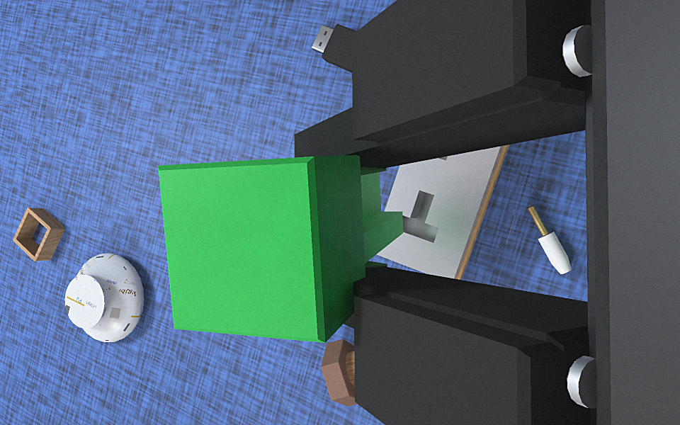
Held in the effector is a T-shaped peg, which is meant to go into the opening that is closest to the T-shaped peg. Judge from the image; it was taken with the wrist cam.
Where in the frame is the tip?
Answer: (370, 201)

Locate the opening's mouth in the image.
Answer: (419, 214)

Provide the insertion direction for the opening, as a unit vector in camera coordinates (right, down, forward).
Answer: [0.36, 0.03, 0.93]

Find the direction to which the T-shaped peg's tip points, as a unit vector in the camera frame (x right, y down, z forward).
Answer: [0.34, -0.13, 0.93]

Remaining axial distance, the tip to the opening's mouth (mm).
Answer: Can't tell exactly from nearly end-on: about 71 to 98 mm. A look from the side would help.

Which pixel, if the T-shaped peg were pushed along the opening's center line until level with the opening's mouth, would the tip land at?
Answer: (416, 209)

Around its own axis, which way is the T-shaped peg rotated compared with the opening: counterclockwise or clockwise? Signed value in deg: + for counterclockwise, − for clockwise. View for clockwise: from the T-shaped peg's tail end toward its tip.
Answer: 19

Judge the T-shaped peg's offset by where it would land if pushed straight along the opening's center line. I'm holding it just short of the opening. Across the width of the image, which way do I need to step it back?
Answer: To the right.

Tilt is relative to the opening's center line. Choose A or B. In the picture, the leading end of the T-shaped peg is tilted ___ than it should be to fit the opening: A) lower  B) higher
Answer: B

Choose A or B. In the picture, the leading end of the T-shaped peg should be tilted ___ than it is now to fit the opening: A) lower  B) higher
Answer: A

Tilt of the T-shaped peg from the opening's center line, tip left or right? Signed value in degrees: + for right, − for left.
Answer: -1

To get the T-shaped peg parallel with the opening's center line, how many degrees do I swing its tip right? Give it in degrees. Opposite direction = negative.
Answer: 1

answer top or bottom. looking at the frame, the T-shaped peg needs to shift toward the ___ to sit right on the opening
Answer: bottom

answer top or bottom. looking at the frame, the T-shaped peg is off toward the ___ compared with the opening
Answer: top
